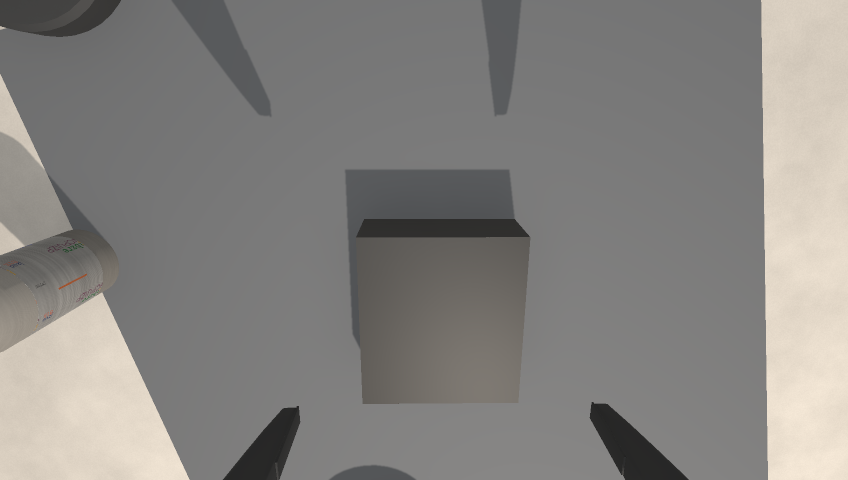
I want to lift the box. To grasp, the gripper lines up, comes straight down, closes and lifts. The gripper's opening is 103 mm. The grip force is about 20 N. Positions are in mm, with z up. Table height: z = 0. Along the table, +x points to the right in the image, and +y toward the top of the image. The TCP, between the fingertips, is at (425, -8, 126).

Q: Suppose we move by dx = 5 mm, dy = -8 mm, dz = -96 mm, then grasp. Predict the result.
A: It's held firmly, and lifts cleanly.

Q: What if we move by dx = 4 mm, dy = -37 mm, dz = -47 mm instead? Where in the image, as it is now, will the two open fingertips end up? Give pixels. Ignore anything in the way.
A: (337, 415) and (553, 412)

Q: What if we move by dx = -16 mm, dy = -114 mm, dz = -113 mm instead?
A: (329, 450) and (485, 448)

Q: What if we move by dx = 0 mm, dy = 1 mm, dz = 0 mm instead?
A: (299, 410) and (590, 406)

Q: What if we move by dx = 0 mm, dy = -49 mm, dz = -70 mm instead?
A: (339, 406) and (532, 403)
